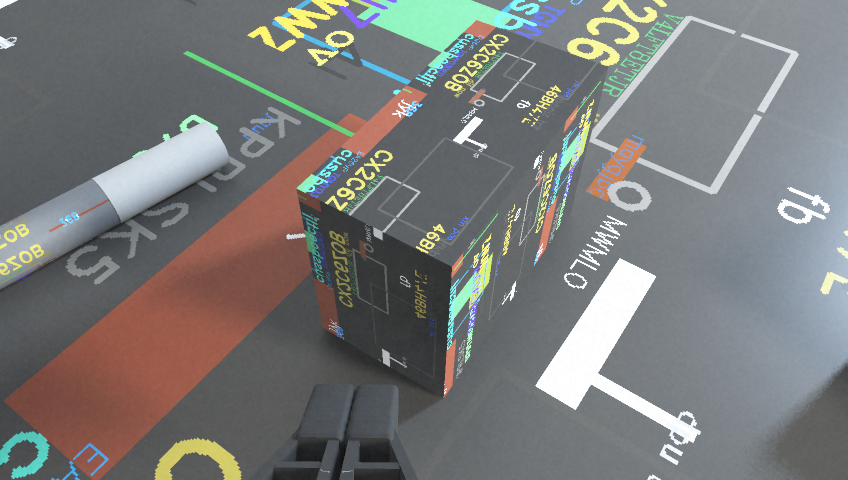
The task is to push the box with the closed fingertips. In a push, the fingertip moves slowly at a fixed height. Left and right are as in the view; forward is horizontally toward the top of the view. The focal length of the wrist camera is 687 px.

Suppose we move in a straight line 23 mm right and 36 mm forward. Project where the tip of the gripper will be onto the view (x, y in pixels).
(464, 282)

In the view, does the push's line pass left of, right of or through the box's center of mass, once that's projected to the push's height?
Right of it

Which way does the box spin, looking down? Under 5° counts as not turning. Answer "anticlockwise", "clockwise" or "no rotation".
anticlockwise

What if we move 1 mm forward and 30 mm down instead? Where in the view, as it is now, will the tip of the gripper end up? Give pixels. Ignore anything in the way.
(365, 476)

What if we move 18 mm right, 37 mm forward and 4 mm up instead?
(441, 267)

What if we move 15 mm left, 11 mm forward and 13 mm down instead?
(294, 403)

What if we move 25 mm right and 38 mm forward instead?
(474, 275)
